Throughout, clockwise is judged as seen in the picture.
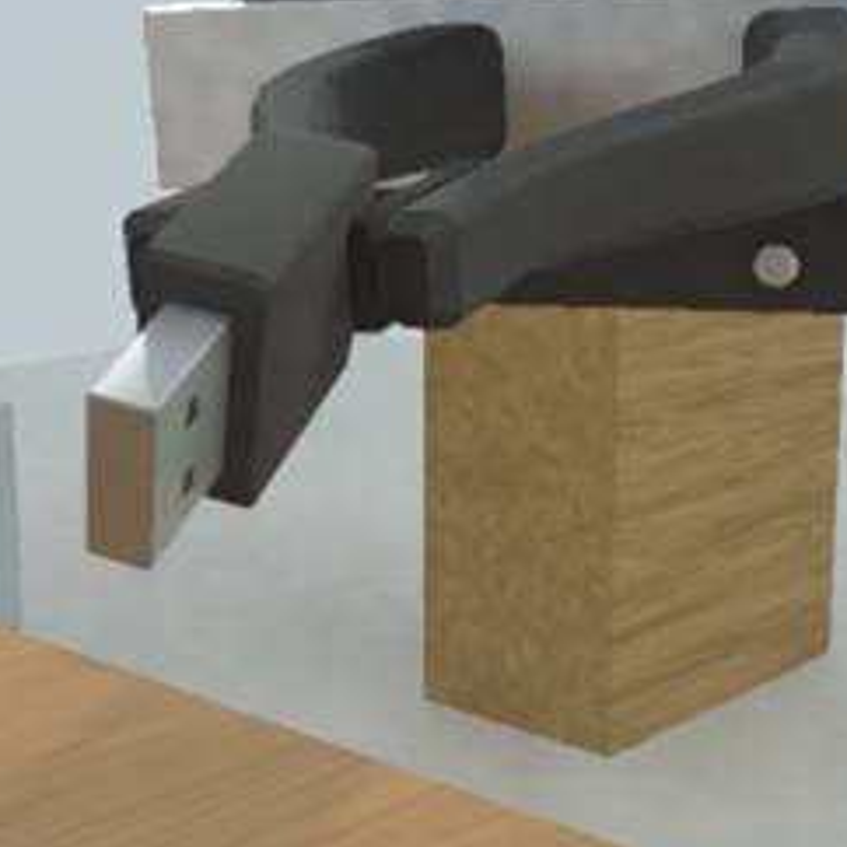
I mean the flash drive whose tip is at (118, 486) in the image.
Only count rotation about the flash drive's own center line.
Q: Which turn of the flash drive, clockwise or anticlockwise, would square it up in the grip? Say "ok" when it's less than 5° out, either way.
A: anticlockwise

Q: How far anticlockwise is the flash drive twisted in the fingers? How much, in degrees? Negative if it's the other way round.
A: -15
